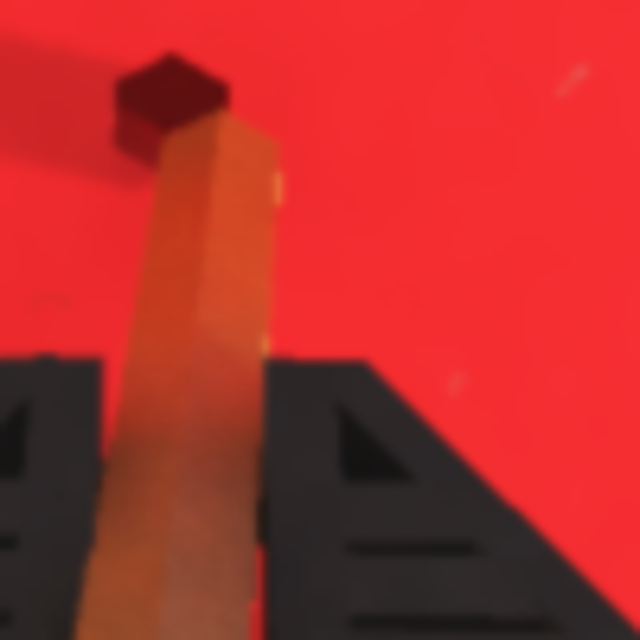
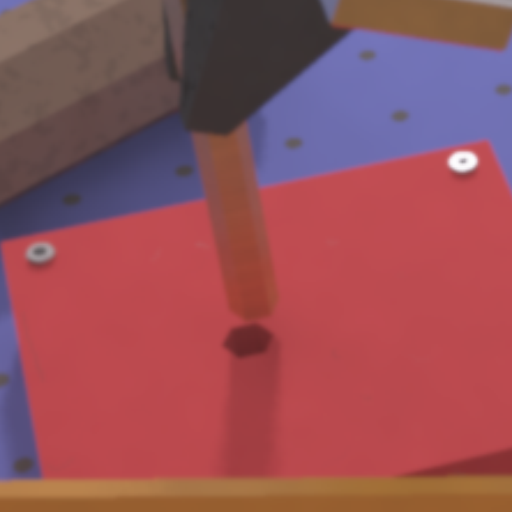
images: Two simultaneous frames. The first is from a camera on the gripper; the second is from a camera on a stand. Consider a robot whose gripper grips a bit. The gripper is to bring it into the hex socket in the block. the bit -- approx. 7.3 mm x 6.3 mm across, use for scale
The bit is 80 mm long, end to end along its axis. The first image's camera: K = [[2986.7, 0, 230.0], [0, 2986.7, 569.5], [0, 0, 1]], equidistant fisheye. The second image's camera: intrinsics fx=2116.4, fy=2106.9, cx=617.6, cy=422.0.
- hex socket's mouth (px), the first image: [170, 115]
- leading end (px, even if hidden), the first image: [220, 169]
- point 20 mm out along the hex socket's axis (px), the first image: [166, 233]
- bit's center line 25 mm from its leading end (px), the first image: [202, 330]
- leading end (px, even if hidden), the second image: [254, 306]
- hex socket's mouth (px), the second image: [248, 340]
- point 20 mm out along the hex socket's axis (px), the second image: [227, 235]
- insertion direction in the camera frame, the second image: [0.02, 0.69, 0.72]
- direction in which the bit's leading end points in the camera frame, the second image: [0.01, 0.66, 0.75]
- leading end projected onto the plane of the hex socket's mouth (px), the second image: [258, 324]
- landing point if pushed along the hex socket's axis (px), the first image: [220, 150]
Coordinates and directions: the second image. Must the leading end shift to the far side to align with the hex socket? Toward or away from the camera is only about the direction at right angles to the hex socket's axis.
no
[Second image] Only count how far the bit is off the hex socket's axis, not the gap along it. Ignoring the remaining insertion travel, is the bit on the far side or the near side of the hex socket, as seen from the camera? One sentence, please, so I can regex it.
It is on the far side.
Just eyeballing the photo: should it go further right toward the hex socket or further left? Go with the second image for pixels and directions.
It should go further left.
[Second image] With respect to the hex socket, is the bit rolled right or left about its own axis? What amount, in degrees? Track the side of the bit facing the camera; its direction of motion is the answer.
0 deg
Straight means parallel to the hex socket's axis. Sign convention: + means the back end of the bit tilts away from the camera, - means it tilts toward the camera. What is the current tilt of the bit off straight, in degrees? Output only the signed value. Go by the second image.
-2
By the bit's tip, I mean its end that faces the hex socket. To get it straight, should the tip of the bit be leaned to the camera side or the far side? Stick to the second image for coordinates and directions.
Lean it 2° to the camera side.
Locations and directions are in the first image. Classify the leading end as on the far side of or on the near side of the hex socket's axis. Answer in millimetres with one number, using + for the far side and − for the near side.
+2.0
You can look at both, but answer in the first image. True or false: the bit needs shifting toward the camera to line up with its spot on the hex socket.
True
